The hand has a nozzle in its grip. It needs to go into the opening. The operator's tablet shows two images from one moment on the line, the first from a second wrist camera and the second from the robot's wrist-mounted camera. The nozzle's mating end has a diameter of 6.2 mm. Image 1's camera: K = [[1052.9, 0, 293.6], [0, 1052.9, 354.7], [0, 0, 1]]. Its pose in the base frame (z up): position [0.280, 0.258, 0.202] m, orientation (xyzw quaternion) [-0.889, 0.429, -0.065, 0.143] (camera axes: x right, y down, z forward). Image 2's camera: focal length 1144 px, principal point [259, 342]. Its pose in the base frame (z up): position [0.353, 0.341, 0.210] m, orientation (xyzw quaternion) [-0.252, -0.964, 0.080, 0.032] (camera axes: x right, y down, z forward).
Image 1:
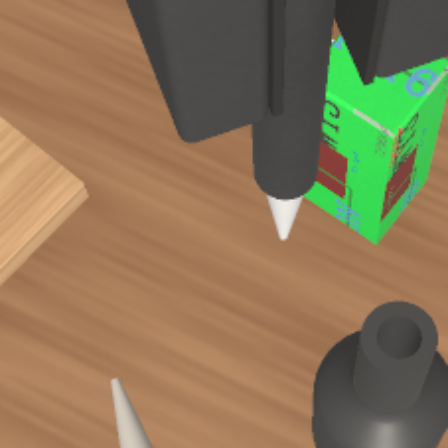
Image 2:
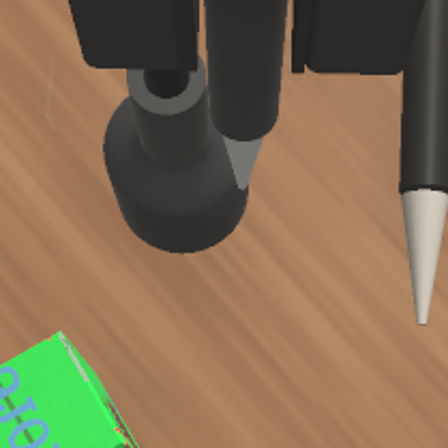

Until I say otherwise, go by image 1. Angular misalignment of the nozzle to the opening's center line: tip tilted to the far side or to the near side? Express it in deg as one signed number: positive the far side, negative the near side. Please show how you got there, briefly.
If it were straight, the nozzle would be seen about 25° from end-on
It's seen about 21° from end-on
Its back end leans 25 - 21 = 4° to the near side, so its tip points to the far side
Final answer: 4
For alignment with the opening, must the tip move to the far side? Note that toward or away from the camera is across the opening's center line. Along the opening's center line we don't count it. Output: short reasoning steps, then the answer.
Image 1: tip at [283, 235], opening at [399, 337]
Image 2: tip at [242, 185], opening at [166, 76]
Let g be the gap along the axis, d the offset away from image 1's camera, and s the offset to the right in image 1
s ≈ -18.4 mm
In image 1 it looks 10.0 mm out along the axis: 0.34 g + 0.93 d + 0.16 s = 10.0
In image 2 it looks -15.4 mm out along the axis: 0.39 g - 0.74 d + 0.55 s = -15.4
Solving: g = 7.6 mm, d = 11.1 mm
Final answer: No
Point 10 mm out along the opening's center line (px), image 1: [405, 314]
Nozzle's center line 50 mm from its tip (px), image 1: [289, 58]
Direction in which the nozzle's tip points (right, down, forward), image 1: [-0.02, 0.24, 0.97]
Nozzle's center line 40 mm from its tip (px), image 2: [245, 35]
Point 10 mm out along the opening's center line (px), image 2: [162, 47]
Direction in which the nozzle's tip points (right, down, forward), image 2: [-0.02, 0.24, 0.97]
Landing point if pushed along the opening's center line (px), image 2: [242, 201]
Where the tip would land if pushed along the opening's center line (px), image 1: [284, 256]
